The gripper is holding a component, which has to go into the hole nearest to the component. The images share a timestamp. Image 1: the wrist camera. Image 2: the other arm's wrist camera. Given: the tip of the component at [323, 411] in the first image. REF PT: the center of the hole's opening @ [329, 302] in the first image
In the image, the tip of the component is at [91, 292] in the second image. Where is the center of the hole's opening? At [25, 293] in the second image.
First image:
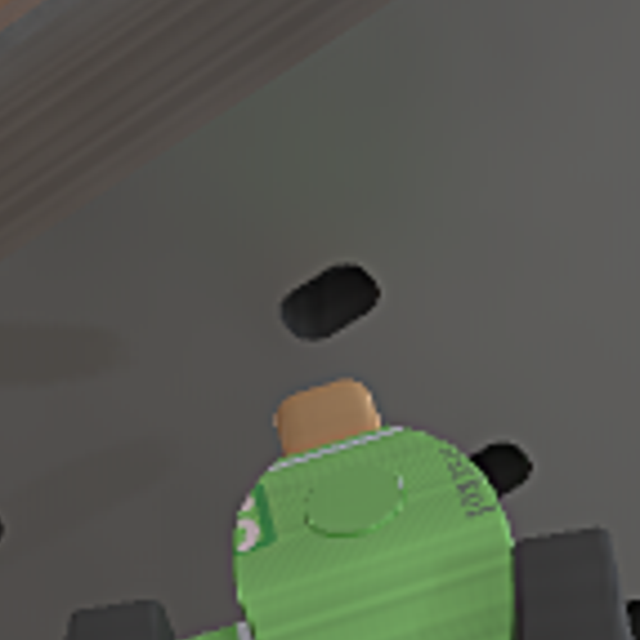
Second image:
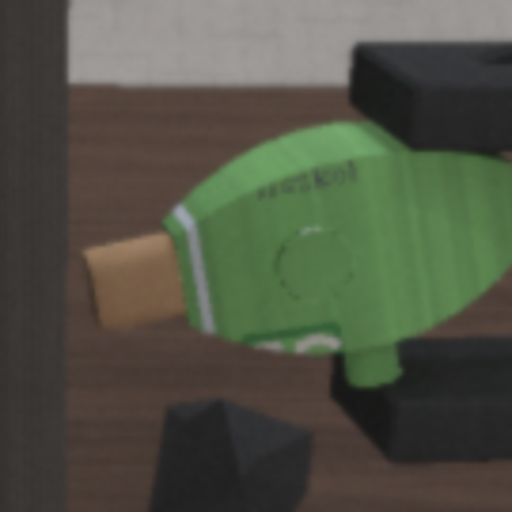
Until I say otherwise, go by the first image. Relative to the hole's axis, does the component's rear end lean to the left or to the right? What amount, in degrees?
right, 6°
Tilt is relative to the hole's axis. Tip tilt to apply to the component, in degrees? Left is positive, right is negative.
-6°
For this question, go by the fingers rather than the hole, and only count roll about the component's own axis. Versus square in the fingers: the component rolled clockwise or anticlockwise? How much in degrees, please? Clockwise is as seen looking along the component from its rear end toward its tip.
0°
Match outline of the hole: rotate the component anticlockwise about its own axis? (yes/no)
yes
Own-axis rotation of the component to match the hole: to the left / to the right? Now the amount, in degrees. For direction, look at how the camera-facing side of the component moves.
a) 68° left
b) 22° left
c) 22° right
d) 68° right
b
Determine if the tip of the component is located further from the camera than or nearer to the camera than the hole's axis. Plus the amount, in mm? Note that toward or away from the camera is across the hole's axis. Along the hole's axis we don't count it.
further, 5 mm
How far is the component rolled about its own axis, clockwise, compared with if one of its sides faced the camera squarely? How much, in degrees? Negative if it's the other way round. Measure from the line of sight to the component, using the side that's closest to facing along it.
1
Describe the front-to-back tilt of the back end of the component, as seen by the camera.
Leaning toward the camera
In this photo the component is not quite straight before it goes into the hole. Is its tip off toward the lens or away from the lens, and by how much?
Away from the lens, 2°
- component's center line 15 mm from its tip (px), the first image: [363, 535]
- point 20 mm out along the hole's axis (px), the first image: [352, 470]
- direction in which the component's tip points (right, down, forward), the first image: [-0.20, -0.49, 0.85]
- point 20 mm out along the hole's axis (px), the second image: [257, 266]
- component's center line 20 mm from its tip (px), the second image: [316, 242]
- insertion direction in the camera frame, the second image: [-0.98, 0.11, -0.14]
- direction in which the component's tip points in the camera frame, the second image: [-0.97, 0.21, -0.09]
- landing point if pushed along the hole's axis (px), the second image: [17, 300]
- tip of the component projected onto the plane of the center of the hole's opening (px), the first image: [317, 360]
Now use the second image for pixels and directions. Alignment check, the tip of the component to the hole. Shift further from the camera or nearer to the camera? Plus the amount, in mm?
nearer, 5 mm
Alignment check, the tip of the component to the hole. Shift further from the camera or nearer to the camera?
nearer
